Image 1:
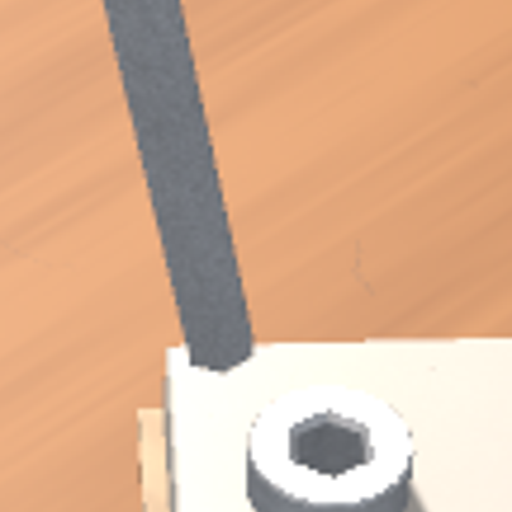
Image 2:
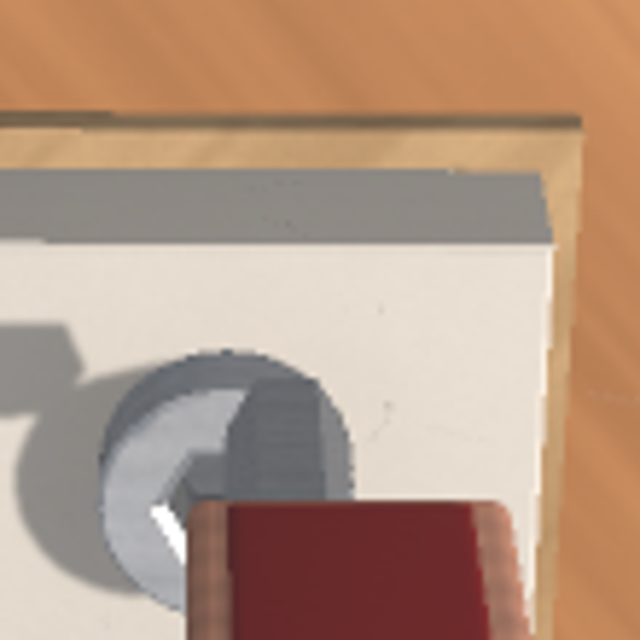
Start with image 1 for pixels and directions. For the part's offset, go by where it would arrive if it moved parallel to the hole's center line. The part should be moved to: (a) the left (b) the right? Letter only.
b
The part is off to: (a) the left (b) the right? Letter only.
a
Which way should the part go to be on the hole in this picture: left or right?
right
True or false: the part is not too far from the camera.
False
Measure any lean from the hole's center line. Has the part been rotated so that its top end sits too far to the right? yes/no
no
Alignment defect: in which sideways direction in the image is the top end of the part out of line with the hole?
Left
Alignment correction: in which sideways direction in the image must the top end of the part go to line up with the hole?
Right
